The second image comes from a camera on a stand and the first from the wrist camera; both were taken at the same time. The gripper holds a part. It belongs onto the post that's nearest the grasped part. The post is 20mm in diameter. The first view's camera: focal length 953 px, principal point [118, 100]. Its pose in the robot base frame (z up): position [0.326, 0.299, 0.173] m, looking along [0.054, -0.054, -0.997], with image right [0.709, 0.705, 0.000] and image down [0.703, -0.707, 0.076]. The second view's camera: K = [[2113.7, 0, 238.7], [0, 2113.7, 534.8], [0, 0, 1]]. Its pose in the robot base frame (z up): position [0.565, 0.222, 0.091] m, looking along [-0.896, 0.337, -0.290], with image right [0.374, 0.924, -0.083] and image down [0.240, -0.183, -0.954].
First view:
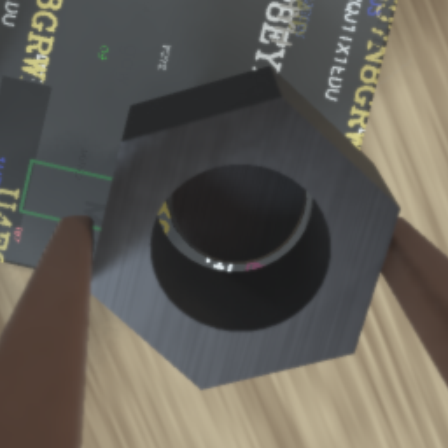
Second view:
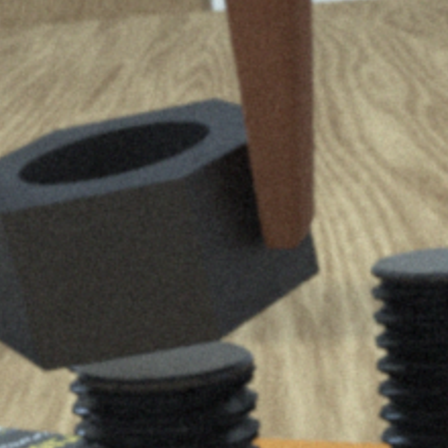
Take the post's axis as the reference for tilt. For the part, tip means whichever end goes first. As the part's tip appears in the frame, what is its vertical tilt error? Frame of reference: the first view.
Tip tilted up
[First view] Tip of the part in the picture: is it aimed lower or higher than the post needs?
higher
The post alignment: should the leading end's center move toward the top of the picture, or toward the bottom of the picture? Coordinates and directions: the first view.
down
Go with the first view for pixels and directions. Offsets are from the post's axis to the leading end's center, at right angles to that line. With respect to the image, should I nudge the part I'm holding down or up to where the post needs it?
down
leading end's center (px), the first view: [233, 199]
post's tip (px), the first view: [237, 196]
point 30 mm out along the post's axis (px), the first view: [273, 247]
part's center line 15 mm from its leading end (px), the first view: [239, 243]
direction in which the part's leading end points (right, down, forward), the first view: [0.08, -0.24, 0.97]
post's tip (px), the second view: [164, 358]
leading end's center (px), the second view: [151, 305]
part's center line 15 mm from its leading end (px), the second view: [118, 170]
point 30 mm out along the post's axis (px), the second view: [137, 74]
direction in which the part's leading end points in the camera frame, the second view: [0.22, 0.89, 0.40]
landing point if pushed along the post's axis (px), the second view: [156, 357]
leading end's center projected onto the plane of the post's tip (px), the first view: [228, 191]
